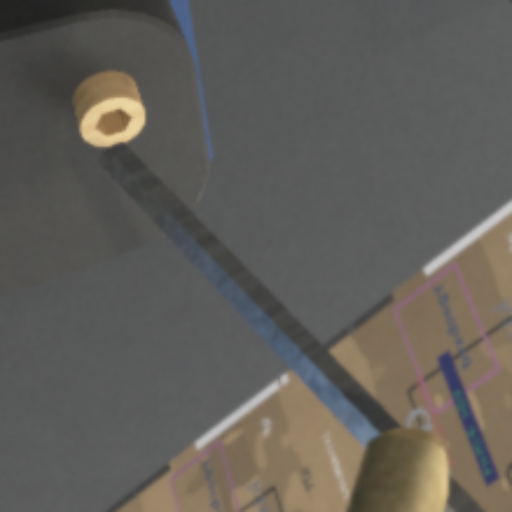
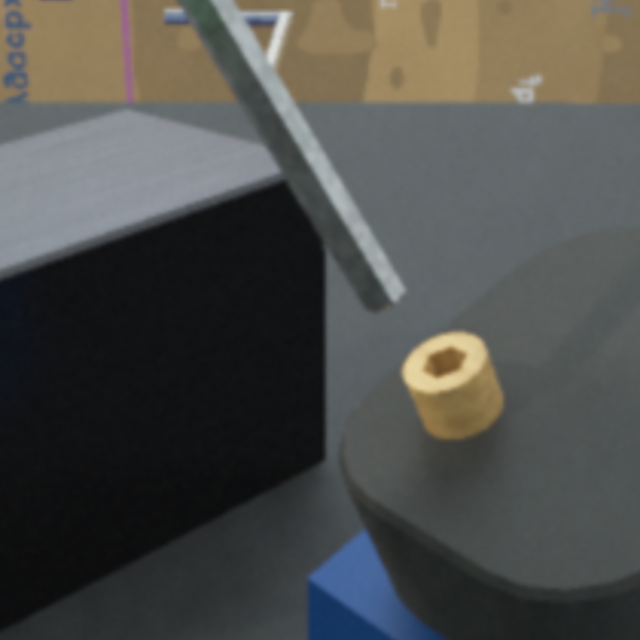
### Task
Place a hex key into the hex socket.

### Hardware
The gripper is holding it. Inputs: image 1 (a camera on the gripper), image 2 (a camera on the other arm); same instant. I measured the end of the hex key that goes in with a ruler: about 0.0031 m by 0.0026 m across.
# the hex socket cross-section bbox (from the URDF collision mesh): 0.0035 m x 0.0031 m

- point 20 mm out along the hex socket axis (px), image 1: (155, 261)

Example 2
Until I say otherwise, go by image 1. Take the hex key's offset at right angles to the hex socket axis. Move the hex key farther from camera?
Yes

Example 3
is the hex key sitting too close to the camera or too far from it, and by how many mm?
too close to the camera, 3.0 mm

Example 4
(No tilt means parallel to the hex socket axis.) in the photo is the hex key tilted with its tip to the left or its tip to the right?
left
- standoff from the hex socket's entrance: 8.2 mm
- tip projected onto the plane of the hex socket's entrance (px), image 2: (422, 391)
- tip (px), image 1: (113, 154)
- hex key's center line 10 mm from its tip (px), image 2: (310, 175)
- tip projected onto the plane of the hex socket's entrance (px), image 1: (98, 102)
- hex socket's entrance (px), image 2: (444, 362)
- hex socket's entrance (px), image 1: (113, 122)
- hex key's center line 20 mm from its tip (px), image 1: (227, 273)

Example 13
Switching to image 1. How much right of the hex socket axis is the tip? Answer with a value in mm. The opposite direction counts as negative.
-0.8

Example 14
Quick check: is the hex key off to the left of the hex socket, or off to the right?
It's off to the left.
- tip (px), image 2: (386, 301)

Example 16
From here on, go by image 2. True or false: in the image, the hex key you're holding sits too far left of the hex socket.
True

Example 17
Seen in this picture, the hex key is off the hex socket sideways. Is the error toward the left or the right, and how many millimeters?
Toward the left, 2.2 mm
